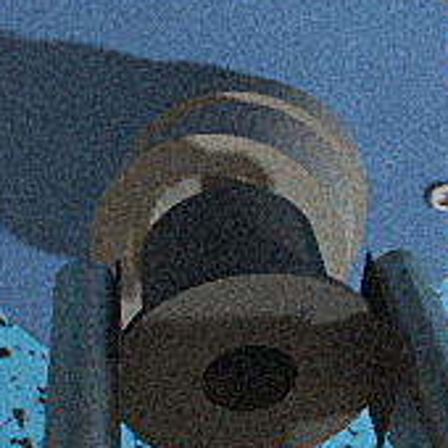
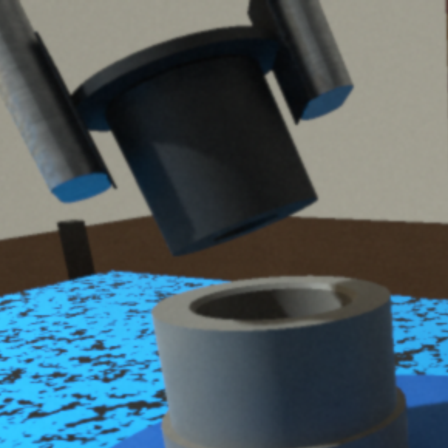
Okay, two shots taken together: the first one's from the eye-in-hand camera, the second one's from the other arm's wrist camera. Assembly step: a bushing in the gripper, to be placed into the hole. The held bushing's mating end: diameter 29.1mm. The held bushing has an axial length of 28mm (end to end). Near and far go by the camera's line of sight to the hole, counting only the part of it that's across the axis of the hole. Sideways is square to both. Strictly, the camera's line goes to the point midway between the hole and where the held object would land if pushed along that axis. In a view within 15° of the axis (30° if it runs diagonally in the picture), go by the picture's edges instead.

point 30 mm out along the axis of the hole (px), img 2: (256, 146)
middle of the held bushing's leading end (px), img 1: (228, 258)
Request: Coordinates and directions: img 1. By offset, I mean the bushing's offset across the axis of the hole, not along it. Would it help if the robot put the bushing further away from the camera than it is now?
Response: Yes
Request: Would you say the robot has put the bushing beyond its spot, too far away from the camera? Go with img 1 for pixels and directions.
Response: No
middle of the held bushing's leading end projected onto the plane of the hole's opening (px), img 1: (243, 224)
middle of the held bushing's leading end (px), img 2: (247, 227)
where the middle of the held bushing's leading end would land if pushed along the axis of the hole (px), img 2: (257, 309)
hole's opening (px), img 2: (275, 299)
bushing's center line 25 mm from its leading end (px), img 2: (185, 95)
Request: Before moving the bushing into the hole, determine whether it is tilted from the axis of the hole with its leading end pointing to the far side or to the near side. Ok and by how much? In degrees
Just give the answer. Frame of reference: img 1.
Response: near side, 9 deg
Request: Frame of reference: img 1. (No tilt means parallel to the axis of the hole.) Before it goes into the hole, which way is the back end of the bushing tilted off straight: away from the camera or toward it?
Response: The back end is tilted 9° away from the camera.
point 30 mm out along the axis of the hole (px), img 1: (180, 333)
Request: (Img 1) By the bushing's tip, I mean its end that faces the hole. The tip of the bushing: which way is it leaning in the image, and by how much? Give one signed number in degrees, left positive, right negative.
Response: 20°
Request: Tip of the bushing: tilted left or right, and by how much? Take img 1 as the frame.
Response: Left by 20°
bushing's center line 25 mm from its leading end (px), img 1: (246, 363)
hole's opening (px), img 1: (215, 259)
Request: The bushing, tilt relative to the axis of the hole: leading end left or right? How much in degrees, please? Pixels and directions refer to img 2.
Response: right, 18 deg
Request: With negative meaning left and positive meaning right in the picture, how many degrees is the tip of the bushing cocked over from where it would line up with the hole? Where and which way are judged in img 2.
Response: 18°
